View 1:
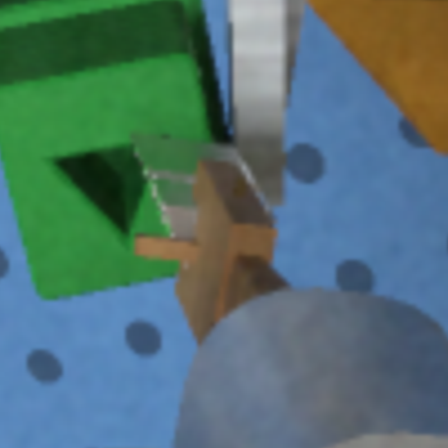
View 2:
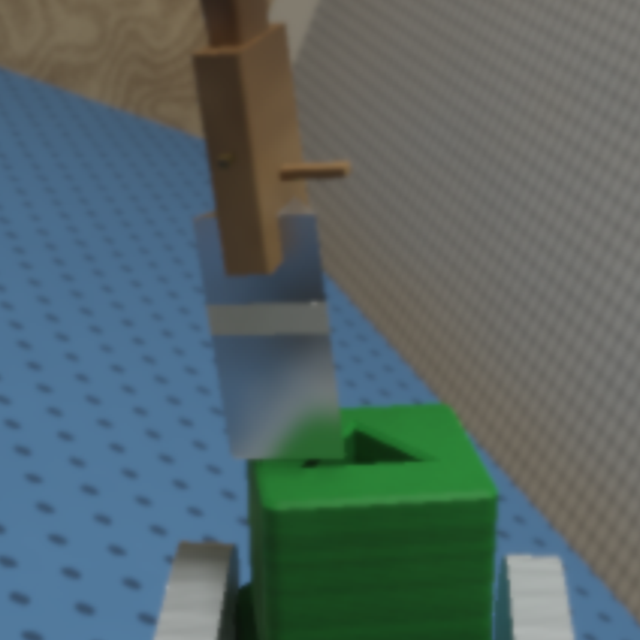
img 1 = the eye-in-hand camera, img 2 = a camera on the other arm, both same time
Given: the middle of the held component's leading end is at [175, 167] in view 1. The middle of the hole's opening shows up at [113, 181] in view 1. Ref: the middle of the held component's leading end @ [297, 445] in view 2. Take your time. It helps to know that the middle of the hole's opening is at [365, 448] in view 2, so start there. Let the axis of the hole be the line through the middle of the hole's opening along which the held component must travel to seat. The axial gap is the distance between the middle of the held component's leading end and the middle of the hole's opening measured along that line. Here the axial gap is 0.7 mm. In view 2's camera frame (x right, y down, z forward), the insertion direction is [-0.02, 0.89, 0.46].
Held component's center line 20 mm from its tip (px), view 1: [221, 259]
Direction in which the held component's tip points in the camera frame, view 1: [-0.26, -0.49, 0.83]
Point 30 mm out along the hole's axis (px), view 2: [367, 2]
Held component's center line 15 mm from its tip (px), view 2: [268, 237]
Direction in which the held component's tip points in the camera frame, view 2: [0.09, 0.87, 0.48]
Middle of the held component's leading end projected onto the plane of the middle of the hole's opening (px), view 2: [297, 454]
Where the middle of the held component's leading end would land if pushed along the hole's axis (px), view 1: [175, 164]
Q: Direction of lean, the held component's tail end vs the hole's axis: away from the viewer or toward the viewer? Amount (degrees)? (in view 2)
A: Toward, 1 degree
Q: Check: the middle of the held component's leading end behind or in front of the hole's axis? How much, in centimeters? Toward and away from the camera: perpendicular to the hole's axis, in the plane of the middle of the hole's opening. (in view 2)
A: In front, 0.1 cm
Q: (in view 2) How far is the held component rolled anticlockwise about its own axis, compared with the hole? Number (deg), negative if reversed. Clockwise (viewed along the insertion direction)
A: -22
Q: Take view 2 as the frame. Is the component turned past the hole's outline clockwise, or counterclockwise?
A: clockwise
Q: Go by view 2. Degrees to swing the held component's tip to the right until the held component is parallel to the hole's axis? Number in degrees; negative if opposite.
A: -6
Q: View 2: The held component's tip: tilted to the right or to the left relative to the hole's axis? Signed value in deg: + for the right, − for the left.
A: 6
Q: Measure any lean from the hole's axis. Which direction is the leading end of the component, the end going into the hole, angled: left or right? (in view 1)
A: left
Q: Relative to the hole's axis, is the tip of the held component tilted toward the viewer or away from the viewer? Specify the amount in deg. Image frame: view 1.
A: Away, 1 degree
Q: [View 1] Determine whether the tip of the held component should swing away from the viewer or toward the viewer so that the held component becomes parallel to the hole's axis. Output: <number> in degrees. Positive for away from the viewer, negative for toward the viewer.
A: -1
